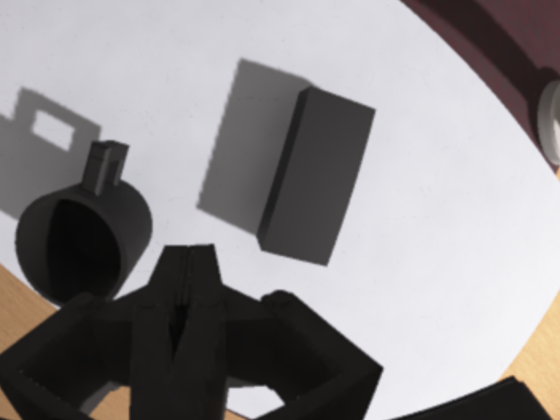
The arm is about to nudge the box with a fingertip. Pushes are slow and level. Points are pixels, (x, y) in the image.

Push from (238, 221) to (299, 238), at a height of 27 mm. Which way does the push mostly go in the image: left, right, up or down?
right

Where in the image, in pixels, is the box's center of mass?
(314, 176)

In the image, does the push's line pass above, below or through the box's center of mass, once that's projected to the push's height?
Below it

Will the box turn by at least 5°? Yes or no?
Yes
